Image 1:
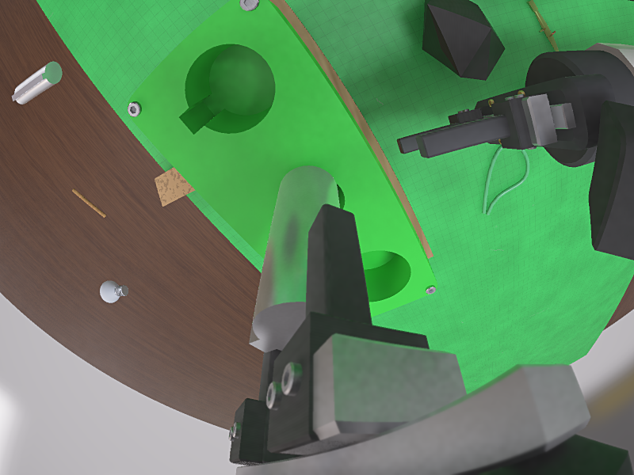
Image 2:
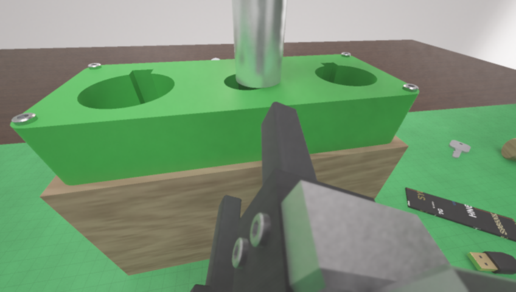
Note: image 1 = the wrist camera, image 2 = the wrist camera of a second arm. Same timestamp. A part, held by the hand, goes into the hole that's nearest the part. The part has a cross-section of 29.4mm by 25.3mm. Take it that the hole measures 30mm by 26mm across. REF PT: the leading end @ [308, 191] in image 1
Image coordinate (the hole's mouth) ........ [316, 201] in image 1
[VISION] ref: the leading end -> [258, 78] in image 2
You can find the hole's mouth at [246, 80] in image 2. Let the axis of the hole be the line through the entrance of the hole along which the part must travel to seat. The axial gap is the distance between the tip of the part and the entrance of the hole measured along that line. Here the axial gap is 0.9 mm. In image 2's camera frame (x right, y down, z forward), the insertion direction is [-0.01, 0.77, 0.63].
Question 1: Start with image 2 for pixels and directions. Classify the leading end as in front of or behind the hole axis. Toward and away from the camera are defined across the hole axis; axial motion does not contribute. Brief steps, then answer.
Image 2: leading end at [258, 78], hole at [246, 80]
Image 1: leading end at [308, 191], hole at [316, 201]
Let g be the gap along the axis, d the offset away from image 2's camera, and s the offset to the right in image 2
s ≈ 6.5 mm
In image 2 it looks 1.1 mm out along the axis: 0.93 g + 0.36 d - 0.01 s = 1.1
In image 1 it looks -3.3 mm across the axis (right is positive): -0.92 d - 0.39 s = -3.3
Solving: g = 0.9 mm, d = 0.8 mm
Answer: behind
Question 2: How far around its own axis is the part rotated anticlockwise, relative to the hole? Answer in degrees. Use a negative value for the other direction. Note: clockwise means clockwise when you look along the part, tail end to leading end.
5
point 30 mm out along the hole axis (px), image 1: [315, 246]
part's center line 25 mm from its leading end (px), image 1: [306, 227]
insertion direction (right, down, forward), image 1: [0.00, -0.64, 0.77]
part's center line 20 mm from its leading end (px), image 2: [259, 39]
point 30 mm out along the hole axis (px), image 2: [245, 18]
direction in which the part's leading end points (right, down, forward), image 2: [-0.01, 0.77, 0.63]
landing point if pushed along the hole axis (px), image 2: [258, 80]
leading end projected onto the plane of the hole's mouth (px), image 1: [308, 190]
